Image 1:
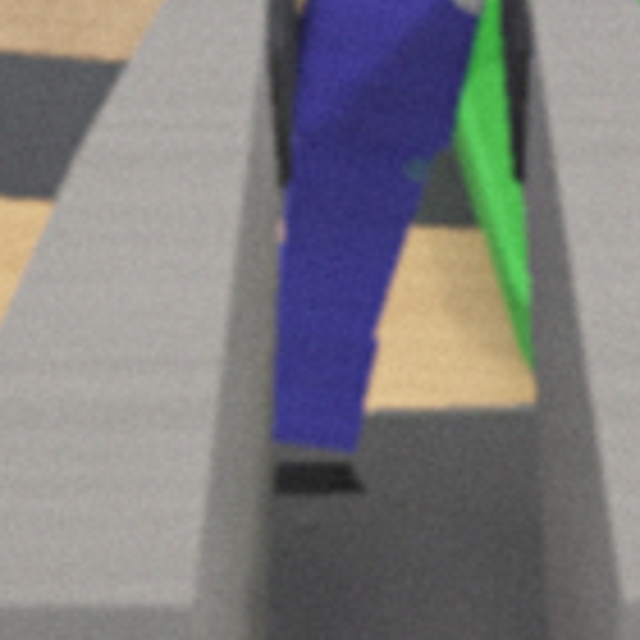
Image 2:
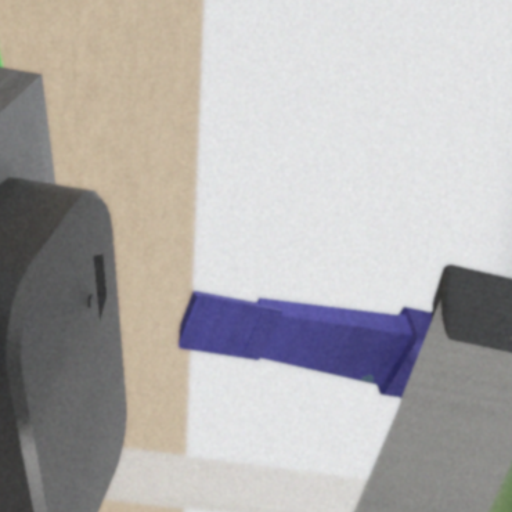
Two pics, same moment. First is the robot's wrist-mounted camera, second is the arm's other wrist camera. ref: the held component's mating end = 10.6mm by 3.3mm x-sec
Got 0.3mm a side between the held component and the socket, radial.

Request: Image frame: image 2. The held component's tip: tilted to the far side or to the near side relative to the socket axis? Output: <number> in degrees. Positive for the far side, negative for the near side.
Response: -25

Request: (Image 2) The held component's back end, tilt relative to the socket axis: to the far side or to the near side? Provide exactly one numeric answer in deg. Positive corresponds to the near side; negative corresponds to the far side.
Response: -25

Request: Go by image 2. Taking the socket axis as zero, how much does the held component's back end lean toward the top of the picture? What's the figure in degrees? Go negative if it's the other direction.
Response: -2

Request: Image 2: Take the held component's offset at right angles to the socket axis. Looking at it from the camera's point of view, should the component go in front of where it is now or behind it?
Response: behind

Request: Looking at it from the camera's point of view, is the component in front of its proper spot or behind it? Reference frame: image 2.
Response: front

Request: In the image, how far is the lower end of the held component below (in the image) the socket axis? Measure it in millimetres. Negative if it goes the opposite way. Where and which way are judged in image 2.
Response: 2.8
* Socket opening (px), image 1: (311, 478)
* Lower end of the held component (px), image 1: (299, 434)
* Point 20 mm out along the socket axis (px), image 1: (284, 356)
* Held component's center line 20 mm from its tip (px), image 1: (338, 253)
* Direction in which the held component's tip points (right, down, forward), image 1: [-0.19, 0.90, 0.39]
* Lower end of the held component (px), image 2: (186, 314)
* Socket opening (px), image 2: (100, 282)
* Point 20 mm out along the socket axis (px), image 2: (239, 303)
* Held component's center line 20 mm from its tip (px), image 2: (314, 337)
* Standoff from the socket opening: 13.1 mm
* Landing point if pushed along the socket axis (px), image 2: (92, 301)
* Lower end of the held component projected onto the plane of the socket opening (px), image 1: (316, 511)

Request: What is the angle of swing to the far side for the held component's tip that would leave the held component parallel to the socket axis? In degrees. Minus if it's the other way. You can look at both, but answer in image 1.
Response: 15

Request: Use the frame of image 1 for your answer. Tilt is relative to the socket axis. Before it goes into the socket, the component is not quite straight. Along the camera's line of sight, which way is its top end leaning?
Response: Away from the camera
